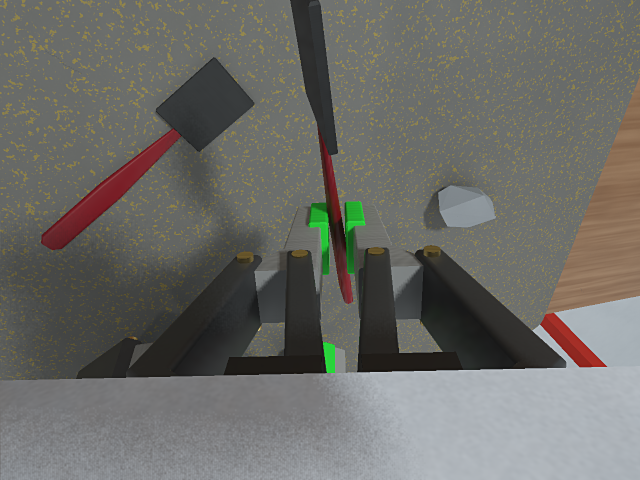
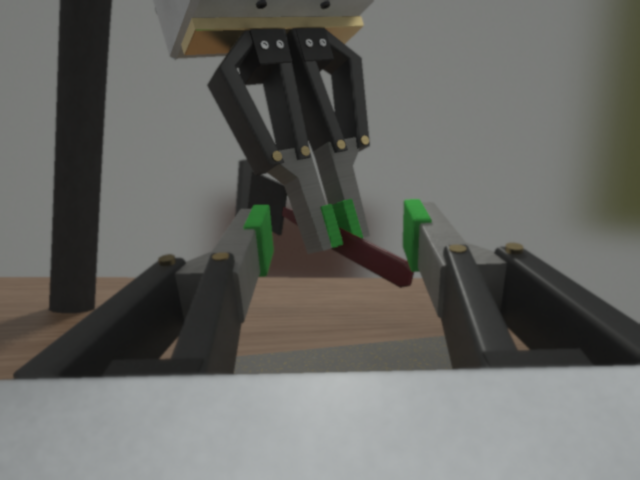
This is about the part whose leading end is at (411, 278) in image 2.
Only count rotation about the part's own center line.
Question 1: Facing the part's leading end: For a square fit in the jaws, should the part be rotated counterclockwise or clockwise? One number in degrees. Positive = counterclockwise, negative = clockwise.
13
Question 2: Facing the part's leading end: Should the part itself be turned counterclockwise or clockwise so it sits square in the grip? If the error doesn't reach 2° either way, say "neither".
counterclockwise
